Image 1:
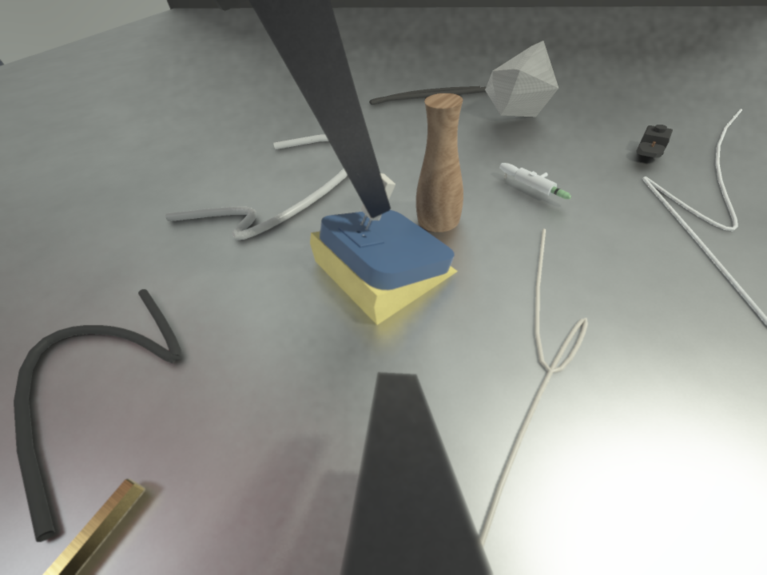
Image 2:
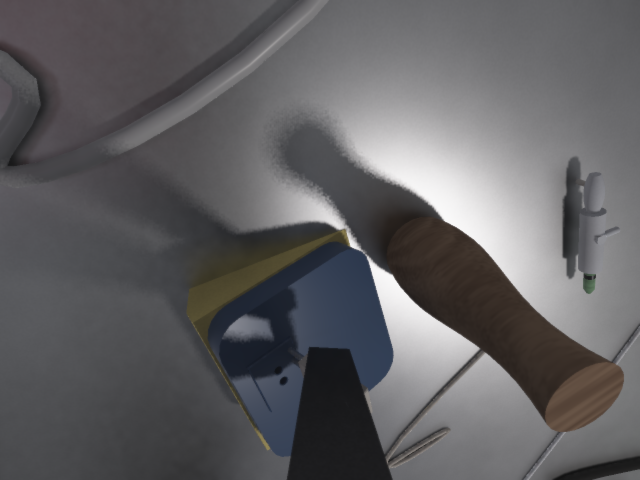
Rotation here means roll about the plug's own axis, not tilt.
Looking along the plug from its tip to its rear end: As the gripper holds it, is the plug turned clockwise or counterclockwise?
Clockwise
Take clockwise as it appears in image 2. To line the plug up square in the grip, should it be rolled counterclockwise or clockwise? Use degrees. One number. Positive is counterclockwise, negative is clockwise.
-21
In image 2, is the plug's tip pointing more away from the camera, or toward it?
Away
